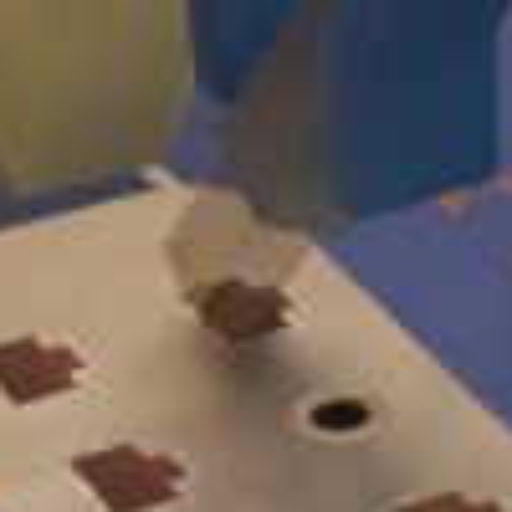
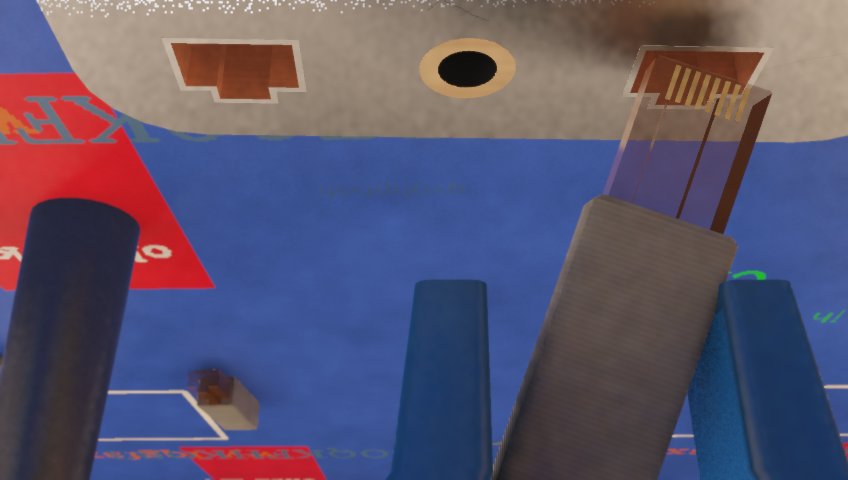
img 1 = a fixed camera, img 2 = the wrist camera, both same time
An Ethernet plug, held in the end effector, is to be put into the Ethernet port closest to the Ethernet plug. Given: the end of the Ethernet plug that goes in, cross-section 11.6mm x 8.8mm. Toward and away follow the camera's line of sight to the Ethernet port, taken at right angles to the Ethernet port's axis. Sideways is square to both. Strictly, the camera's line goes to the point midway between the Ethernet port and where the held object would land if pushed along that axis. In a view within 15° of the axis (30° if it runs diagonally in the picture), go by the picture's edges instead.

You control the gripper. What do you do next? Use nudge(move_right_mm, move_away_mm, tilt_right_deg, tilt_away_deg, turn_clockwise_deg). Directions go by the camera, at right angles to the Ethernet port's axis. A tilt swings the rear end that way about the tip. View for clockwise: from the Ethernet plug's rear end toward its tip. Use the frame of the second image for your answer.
nudge(-1.0, 3.0, 27, -18, 1)
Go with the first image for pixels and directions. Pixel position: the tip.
[206, 291]
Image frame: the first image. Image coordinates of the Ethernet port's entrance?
[235, 310]
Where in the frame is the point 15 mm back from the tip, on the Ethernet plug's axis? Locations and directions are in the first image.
[277, 186]
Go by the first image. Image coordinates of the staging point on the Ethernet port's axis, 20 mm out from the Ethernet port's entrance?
[225, 138]
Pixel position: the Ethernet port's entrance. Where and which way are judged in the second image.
[695, 72]
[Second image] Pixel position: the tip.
[707, 79]
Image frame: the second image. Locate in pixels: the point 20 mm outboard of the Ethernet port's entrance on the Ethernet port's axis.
[723, 241]
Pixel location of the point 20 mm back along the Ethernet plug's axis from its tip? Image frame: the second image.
[642, 266]
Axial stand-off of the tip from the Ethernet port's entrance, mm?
3 mm
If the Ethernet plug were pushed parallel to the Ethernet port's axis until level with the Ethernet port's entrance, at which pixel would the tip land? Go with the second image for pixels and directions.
[702, 53]
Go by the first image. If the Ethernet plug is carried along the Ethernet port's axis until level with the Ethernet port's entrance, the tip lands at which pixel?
[207, 319]
